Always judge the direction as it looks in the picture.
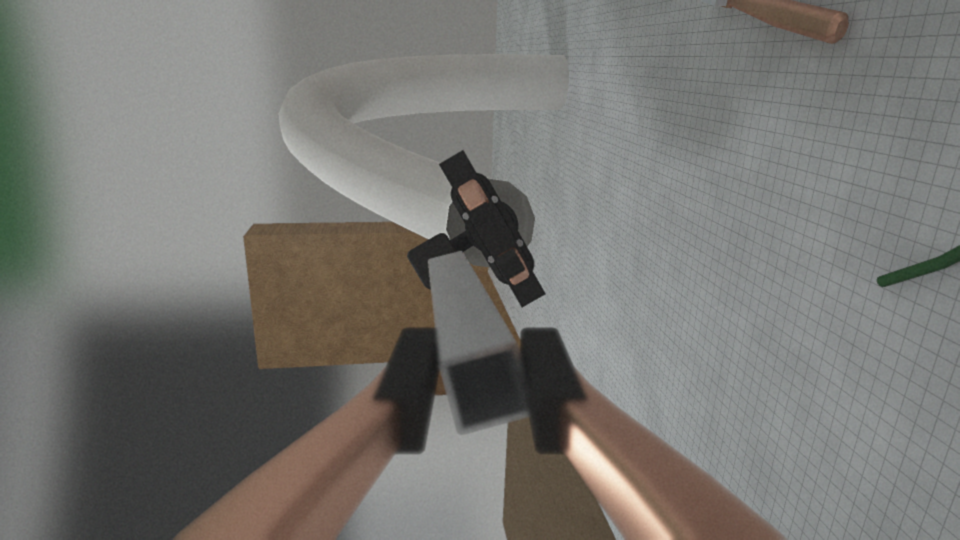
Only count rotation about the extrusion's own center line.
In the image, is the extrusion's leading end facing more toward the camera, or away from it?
Away
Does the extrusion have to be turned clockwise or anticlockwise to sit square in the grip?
Clockwise
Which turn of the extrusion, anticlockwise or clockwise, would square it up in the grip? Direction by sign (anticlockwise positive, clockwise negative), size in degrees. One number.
-14
